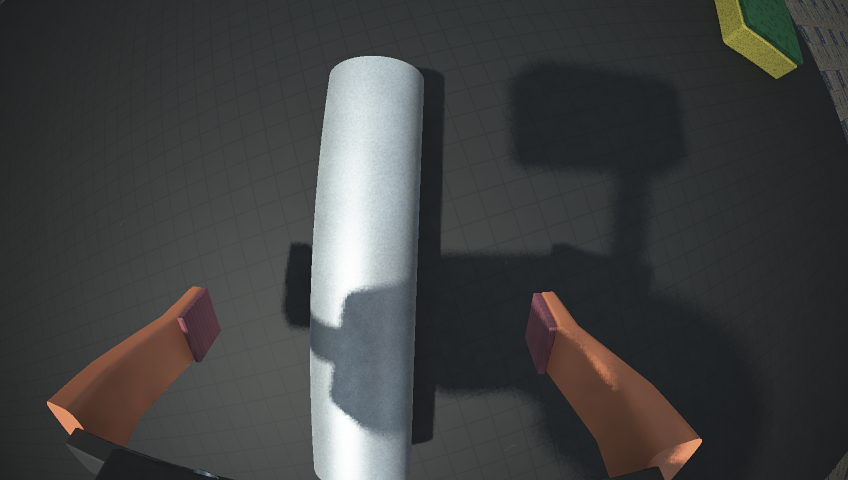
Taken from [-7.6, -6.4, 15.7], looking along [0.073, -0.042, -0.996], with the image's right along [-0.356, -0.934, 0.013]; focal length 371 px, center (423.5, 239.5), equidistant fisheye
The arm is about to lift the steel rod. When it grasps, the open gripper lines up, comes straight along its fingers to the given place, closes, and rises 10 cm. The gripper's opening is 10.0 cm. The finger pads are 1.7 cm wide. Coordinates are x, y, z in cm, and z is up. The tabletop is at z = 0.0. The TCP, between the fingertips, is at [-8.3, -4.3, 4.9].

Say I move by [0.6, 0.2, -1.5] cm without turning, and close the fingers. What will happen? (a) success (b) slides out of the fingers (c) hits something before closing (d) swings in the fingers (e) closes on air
b

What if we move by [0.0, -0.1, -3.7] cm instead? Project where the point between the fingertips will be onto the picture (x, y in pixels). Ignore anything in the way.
[378, 305]

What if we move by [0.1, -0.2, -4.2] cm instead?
[381, 299]

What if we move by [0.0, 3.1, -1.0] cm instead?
[283, 342]

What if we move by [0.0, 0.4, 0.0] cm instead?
[349, 320]

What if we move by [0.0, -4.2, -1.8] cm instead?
[484, 267]
